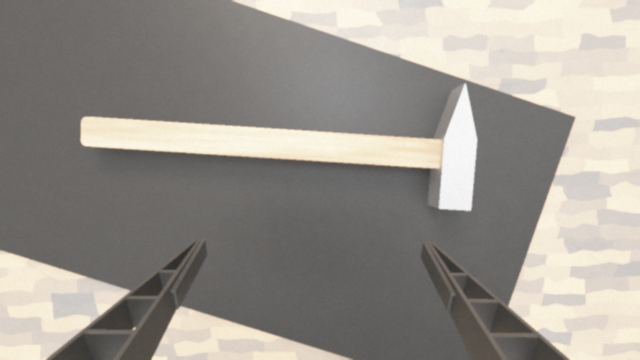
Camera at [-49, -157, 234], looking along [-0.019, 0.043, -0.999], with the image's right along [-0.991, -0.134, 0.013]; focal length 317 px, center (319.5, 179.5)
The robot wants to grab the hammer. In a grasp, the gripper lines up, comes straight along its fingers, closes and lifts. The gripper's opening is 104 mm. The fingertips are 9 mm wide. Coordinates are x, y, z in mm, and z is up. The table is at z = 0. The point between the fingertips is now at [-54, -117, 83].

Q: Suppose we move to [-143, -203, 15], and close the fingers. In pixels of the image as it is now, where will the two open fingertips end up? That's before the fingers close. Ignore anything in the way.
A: [384, 115] and [533, 118]

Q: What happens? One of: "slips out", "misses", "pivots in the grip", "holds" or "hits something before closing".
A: holds
